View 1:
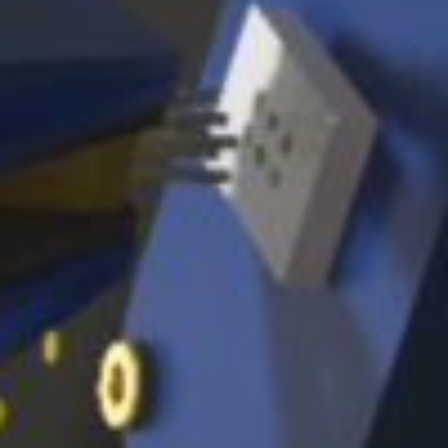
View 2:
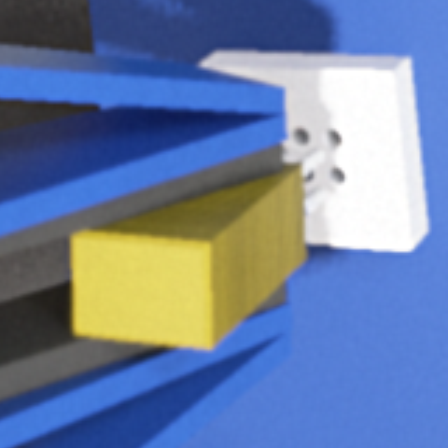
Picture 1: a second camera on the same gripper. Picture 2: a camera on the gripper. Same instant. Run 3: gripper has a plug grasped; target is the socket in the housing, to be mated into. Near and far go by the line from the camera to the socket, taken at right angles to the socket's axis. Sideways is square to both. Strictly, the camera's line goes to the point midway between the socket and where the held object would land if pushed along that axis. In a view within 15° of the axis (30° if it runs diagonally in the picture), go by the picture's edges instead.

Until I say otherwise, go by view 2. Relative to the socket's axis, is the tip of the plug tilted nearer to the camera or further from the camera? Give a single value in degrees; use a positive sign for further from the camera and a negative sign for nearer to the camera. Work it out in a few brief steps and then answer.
Tip at (281, 172)
20 mm back along its center line: (166, 268)
If it were straight, that would be at (142, 294)
The difference has a component of 33.1 px nearer to the camera
At about 14.17 px/mm, that's 33.1 / 14.17 = 2.3 mm
Its tail end leans asin(2.3 / 20) = 7° that way, so its tip points further from the camera
Answer: 7
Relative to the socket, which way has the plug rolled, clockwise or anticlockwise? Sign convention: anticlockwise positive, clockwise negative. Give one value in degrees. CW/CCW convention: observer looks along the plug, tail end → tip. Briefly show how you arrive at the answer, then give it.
Across its tip, its midline runs from (281, 147) to (282, 196)
Matched to the socket, that would run from (279, 147) to (283, 196)
So it's rolled about 3° clockwise
Answer: -3
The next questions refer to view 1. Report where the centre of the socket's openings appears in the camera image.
(265, 138)
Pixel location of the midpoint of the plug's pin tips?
(222, 136)
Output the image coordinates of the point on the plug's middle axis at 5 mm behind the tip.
(151, 132)
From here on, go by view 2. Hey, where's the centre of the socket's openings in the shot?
(301, 156)
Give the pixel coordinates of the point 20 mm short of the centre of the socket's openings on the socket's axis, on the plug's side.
(168, 274)
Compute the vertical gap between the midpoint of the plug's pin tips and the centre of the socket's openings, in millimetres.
3.2 mm
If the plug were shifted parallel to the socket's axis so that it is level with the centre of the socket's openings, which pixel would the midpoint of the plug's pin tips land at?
(301, 155)
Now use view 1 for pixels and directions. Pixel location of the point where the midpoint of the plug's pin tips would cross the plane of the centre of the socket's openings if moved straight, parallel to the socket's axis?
(265, 140)
